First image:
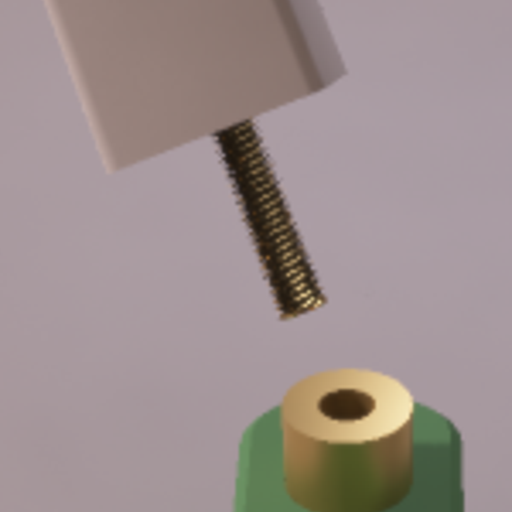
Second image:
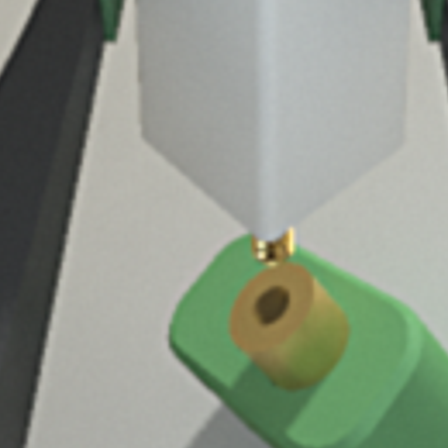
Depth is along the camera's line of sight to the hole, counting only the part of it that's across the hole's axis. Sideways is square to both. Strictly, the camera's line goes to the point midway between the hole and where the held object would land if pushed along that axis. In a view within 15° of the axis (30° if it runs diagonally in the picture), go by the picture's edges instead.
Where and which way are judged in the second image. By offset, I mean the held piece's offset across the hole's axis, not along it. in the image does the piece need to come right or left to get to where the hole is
left
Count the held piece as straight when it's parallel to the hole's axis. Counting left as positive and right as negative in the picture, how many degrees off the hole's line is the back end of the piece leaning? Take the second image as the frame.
-25°
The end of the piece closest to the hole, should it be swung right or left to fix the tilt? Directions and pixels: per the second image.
It should be swung right.
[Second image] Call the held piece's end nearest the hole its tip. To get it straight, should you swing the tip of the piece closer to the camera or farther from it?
closer
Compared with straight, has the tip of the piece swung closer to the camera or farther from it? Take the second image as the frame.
farther
